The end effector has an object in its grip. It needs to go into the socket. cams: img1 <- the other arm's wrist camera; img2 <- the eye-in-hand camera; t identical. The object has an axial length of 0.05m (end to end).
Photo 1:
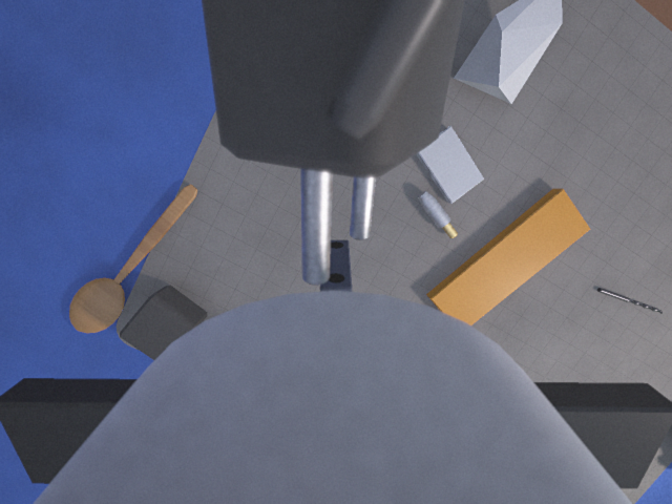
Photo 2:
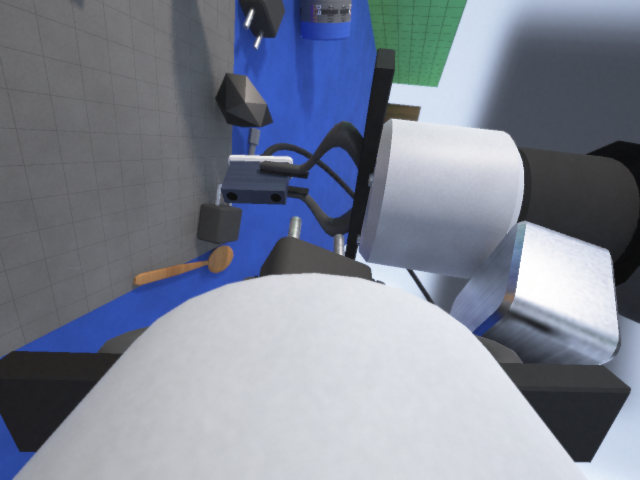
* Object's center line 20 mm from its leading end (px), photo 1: [346, 143]
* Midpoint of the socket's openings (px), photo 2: [253, 197]
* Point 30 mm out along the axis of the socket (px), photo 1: [337, 158]
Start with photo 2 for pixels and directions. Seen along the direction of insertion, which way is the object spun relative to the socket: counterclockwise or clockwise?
It's spun clockwise.
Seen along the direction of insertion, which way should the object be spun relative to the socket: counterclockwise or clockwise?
It should be spun counterclockwise.
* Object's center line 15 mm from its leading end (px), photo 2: [316, 258]
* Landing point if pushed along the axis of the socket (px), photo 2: [318, 197]
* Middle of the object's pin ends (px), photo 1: [340, 255]
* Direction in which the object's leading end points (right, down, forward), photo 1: [-0.04, 0.88, 0.47]
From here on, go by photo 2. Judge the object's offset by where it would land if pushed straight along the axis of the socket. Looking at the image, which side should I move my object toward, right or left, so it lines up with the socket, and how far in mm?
Left, 27.8 mm
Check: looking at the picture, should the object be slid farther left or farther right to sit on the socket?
Farther left
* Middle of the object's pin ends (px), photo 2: [318, 228]
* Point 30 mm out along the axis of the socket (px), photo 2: [240, 251]
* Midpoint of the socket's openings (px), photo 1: [336, 260]
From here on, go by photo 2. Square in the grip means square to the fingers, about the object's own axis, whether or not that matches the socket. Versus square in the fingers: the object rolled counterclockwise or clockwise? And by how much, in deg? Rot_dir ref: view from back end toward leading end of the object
26° clockwise
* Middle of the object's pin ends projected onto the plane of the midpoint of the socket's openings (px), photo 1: [339, 327]
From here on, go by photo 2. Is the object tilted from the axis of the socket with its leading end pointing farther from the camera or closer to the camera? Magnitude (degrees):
2° farther
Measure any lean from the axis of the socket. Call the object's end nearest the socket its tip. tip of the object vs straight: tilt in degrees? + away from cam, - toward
+2°
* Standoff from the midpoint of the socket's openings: 18.3 mm
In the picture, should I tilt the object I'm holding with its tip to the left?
Yes
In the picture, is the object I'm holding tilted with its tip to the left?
No
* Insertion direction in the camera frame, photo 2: [0.01, -0.76, 0.65]
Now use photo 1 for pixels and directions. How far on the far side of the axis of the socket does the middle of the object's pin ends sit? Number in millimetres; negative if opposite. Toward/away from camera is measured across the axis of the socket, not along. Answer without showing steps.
-28.3
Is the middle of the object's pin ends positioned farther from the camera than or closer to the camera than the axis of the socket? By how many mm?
28.3 mm closer
